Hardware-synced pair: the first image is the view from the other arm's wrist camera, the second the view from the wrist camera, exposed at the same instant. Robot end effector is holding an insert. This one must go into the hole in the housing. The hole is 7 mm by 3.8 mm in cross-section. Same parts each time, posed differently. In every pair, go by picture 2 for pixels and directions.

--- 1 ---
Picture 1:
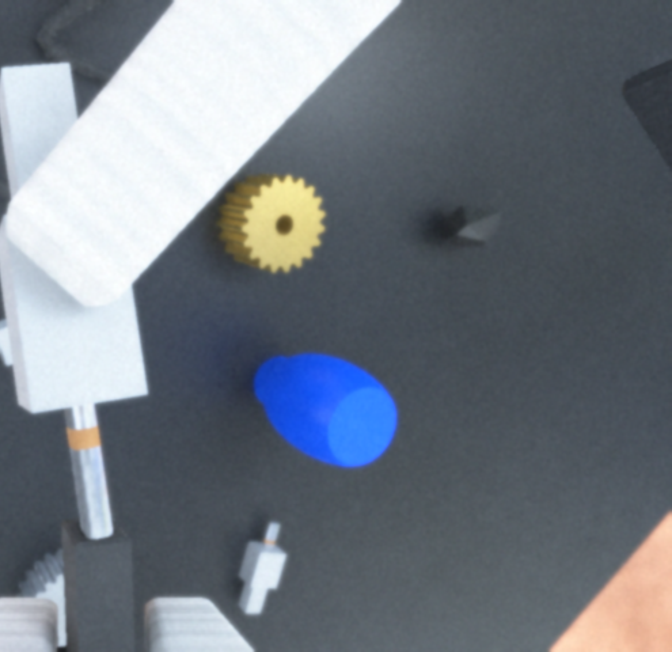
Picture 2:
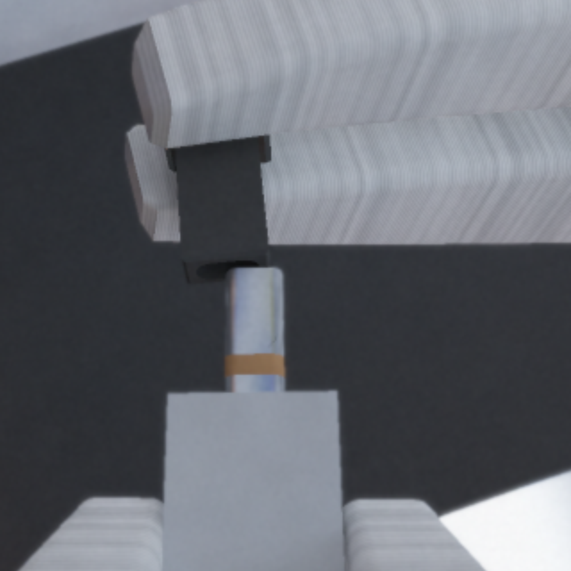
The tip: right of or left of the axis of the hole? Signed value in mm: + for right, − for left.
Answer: 2.8

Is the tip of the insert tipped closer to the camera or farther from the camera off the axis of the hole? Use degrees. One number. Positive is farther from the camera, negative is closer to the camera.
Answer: -6

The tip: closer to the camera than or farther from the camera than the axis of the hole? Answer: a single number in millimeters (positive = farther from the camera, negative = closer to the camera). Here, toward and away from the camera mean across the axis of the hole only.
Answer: 0.2

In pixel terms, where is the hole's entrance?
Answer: (227, 269)

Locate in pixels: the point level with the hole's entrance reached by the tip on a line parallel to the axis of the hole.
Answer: (253, 268)

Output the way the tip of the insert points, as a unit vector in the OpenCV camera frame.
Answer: [0.00, -0.89, 0.45]

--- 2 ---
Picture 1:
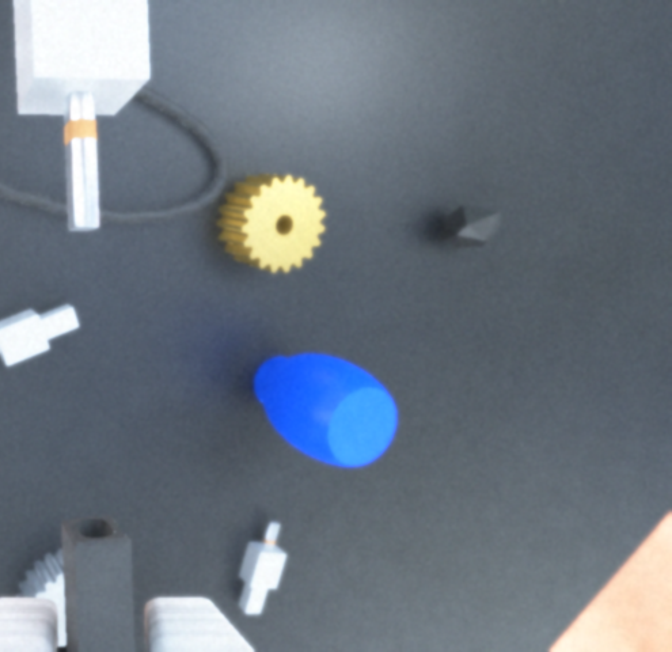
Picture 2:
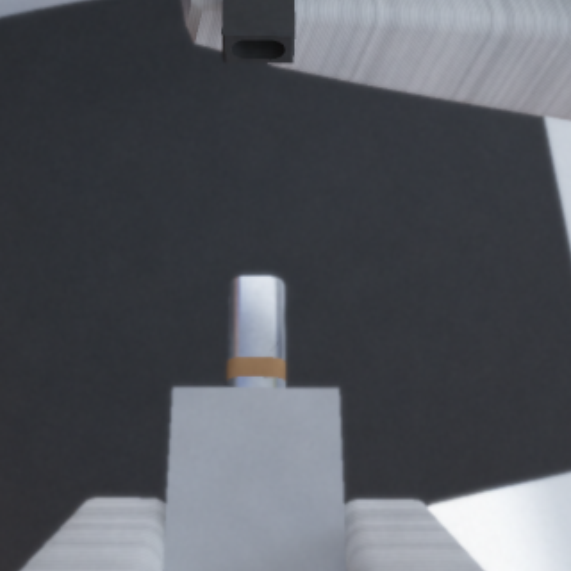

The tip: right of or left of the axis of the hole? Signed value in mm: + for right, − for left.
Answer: 0.0

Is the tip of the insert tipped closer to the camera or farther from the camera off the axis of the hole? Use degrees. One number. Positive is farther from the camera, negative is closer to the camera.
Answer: 0

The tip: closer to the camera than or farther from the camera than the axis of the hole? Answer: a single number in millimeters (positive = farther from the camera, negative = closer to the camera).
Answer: 0.0

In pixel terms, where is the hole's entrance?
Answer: (258, 49)

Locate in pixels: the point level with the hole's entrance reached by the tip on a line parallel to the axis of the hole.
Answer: (258, 49)

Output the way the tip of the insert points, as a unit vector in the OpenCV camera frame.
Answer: [0.01, -0.83, 0.55]
